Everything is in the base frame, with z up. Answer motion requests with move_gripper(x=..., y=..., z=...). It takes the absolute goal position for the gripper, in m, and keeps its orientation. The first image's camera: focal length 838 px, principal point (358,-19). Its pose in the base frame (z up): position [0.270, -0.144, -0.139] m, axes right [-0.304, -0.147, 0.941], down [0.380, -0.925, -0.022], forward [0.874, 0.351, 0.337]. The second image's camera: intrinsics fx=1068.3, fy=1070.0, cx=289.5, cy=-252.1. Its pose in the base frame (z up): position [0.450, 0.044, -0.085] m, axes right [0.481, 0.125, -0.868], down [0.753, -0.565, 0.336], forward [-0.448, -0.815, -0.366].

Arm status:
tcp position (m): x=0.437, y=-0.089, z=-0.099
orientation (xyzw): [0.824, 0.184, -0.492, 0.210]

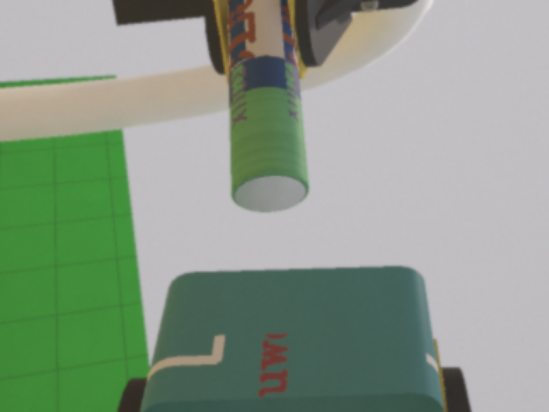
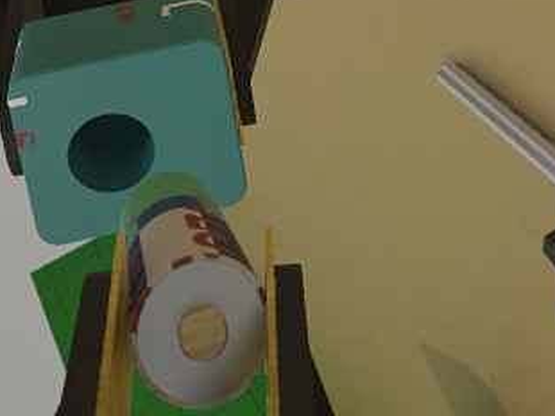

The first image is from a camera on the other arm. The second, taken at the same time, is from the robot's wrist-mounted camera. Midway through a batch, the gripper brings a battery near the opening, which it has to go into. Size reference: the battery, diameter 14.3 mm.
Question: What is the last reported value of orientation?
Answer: [0.824, 0.184, -0.492, 0.210]
